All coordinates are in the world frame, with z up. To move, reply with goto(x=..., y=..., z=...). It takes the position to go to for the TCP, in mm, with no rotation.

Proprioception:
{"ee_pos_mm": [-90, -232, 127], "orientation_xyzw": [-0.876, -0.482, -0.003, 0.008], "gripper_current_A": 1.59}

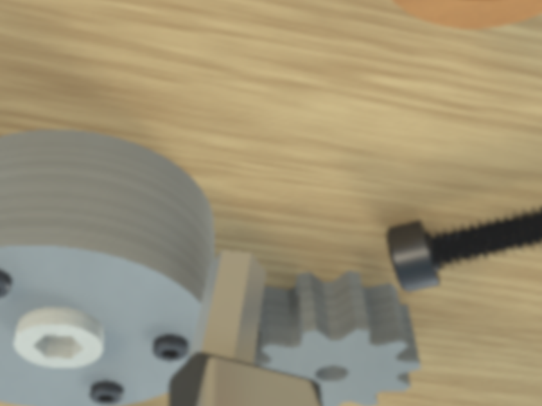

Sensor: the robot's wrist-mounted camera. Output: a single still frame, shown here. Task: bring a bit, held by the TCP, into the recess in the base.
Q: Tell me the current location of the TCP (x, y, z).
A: [-90, -232, 127]

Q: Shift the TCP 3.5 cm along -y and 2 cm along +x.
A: goto(x=-70, y=-267, z=127)

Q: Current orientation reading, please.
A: [-0.876, -0.482, -0.003, 0.008]
